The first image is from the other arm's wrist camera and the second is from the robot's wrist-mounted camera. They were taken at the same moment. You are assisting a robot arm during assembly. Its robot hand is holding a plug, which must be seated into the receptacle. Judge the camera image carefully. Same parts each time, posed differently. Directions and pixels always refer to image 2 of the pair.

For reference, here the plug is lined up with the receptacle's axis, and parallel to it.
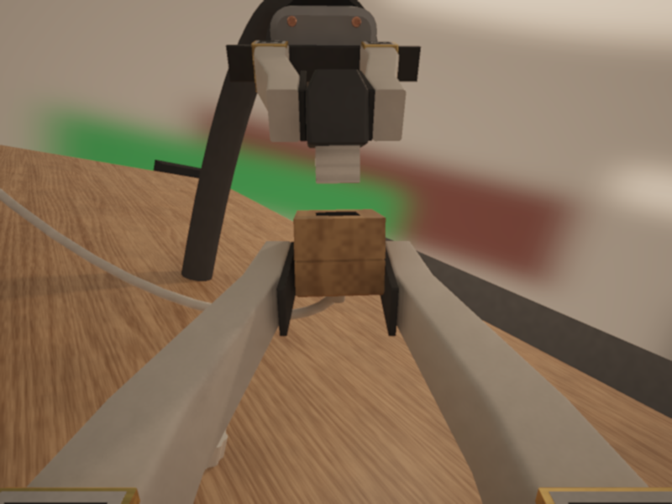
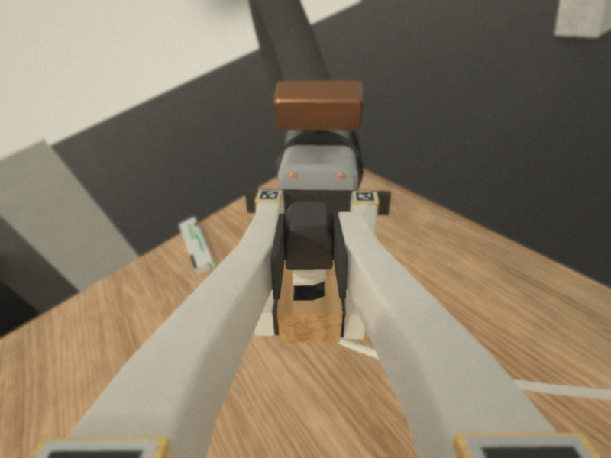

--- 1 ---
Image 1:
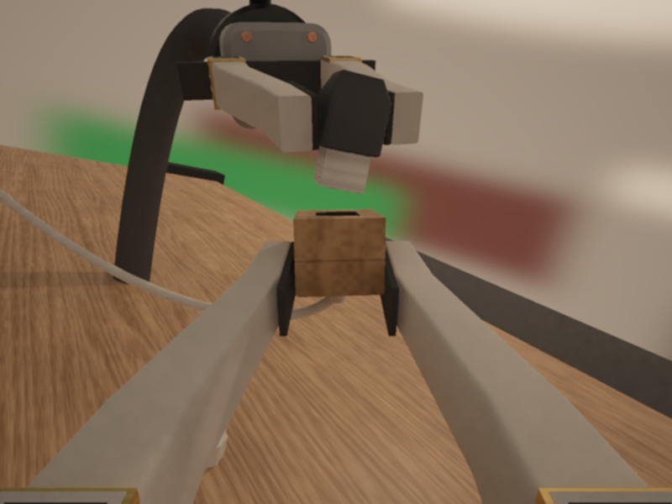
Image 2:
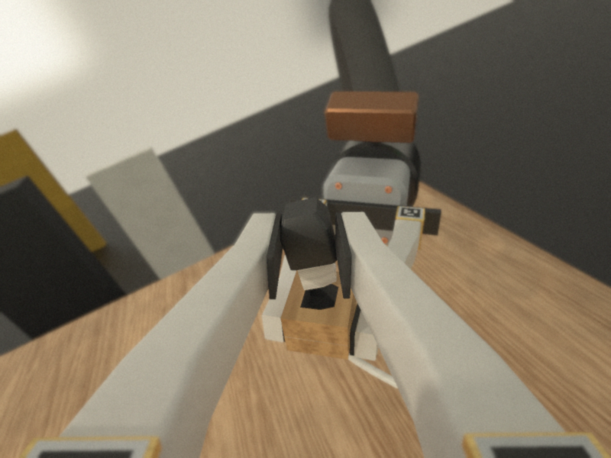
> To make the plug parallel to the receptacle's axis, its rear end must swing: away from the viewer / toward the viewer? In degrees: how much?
9 degrees toward
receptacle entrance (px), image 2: [320, 294]

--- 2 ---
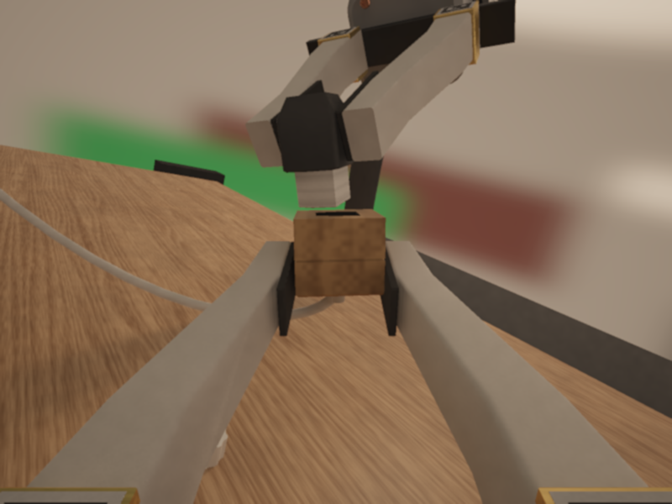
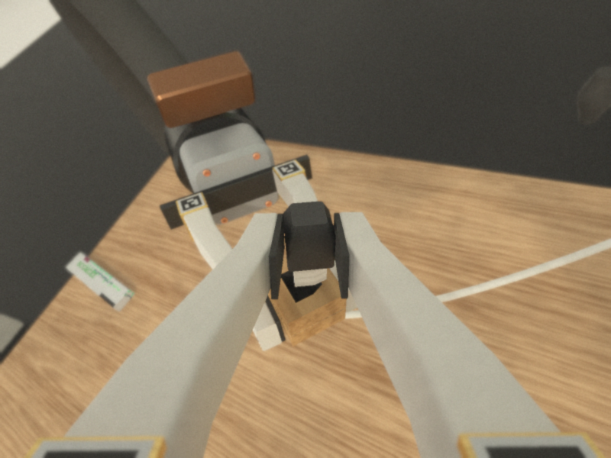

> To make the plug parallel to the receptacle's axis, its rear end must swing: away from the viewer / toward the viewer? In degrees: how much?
7 degrees toward
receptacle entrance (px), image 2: [301, 281]
